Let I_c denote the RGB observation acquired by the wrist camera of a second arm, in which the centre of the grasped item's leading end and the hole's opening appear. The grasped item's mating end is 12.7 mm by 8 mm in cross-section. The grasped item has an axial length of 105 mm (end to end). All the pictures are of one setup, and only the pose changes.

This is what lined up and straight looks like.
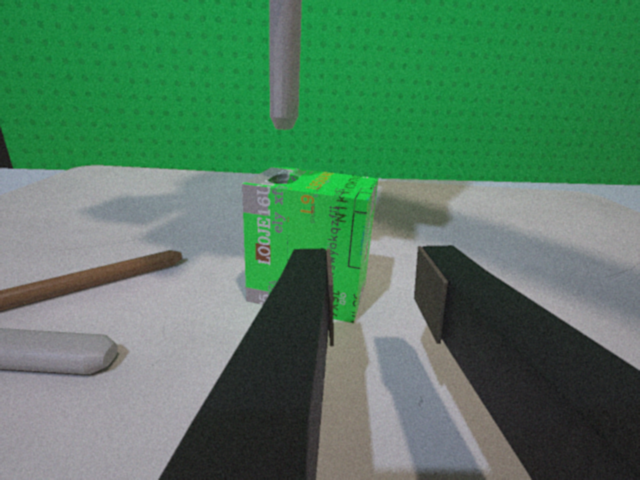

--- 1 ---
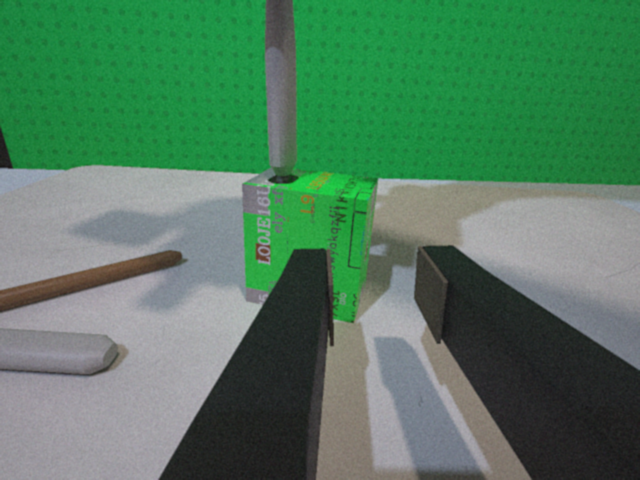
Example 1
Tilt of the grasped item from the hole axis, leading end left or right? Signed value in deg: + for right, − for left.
2
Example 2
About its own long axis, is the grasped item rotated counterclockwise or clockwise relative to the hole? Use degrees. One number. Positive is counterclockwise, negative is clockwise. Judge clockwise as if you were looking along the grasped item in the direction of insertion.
-2
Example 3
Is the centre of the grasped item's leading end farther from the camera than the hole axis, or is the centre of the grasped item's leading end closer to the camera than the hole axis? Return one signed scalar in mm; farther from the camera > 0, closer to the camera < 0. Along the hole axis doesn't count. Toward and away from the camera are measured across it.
2
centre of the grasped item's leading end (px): [283, 173]

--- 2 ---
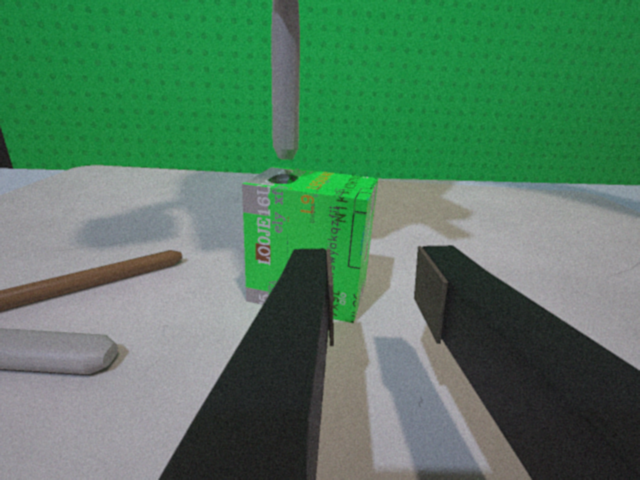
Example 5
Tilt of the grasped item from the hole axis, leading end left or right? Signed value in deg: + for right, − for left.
1
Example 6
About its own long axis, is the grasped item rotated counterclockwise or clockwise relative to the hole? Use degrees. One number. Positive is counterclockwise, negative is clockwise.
36
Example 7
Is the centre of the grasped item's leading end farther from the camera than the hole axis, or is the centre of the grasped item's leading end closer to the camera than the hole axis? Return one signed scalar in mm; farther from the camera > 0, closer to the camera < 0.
4
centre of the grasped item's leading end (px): [285, 157]

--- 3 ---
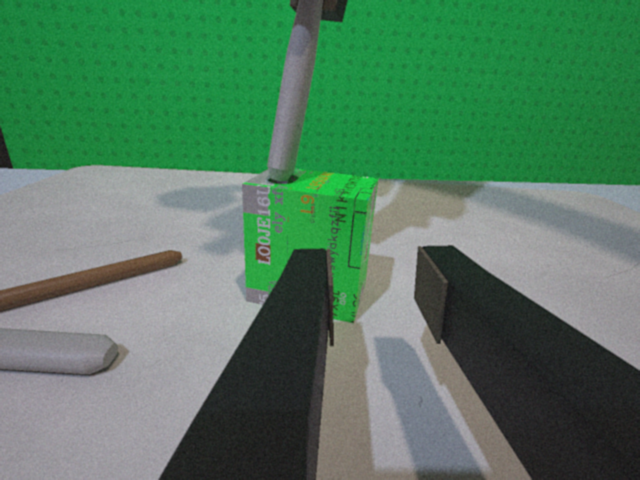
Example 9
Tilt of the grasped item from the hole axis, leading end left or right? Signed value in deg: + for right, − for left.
-10
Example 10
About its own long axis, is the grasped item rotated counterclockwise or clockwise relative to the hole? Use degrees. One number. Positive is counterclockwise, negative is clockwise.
0
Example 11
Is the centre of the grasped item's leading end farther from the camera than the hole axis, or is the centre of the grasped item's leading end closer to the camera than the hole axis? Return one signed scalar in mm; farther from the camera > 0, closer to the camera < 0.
-4
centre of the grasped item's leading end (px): [279, 179]
